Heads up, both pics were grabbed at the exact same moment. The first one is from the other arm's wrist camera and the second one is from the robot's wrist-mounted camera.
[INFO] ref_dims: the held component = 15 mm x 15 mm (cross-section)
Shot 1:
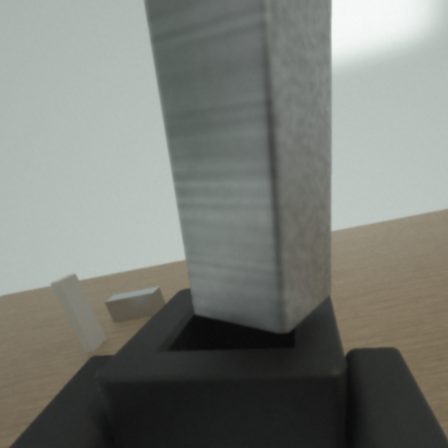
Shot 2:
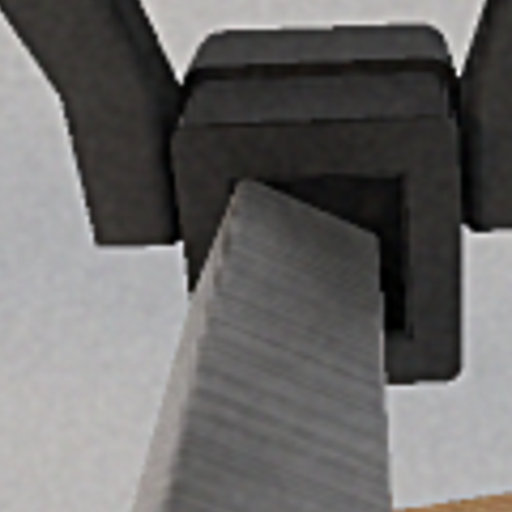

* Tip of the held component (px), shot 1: (266, 301)
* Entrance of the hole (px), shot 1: (240, 318)
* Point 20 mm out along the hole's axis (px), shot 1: (225, 175)
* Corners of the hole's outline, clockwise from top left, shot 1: (201, 298), (296, 296), (294, 345), (163, 348)
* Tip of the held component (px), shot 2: (283, 273)
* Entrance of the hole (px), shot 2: (323, 261)
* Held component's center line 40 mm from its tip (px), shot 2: (262, 442)
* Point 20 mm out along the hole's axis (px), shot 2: (319, 332)
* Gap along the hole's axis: 0.0024 m
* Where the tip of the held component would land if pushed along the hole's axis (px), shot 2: (284, 266)
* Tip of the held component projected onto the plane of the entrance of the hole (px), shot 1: (267, 316)
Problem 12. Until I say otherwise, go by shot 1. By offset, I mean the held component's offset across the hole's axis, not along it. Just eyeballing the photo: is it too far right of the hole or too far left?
It's too far right.
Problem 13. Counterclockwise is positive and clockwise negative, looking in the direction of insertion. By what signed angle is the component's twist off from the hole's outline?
-27°
